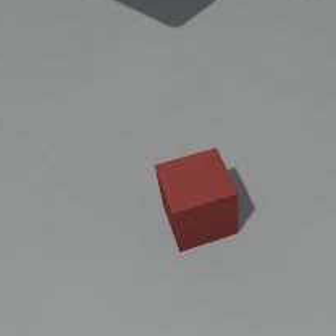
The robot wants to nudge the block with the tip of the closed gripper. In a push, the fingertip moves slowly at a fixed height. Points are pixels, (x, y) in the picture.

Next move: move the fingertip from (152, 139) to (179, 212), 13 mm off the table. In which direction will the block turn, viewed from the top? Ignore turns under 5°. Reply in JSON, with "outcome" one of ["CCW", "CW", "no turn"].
{"outcome": "CCW"}
